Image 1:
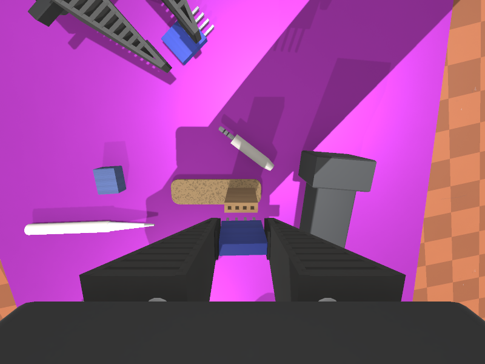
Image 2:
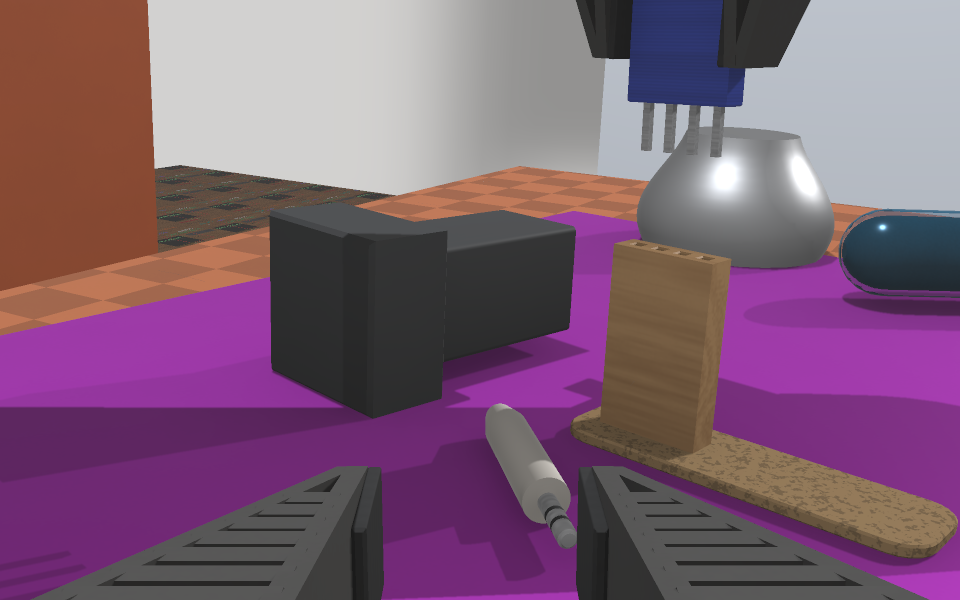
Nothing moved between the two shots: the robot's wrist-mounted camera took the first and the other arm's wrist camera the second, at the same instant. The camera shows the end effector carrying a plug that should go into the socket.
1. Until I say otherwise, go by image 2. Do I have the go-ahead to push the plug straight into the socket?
Yes. It's lined up and straight, so slide it straight in.
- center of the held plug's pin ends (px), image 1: [240, 218]
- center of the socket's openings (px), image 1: [241, 207]
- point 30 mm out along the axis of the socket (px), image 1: [240, 226]
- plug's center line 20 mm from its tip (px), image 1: [242, 234]
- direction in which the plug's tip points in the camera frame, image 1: [-0.04, -0.25, 0.97]
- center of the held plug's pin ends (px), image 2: [680, 153]
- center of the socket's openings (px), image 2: [671, 251]
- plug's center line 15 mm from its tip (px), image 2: [685, 73]
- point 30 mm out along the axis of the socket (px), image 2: [686, 96]
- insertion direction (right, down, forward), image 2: [-0.04, 0.96, 0.27]
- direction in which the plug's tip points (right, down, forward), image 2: [-0.02, 0.97, 0.23]
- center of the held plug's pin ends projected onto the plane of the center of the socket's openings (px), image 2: [670, 251]
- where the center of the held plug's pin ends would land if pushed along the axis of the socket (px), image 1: [241, 207]
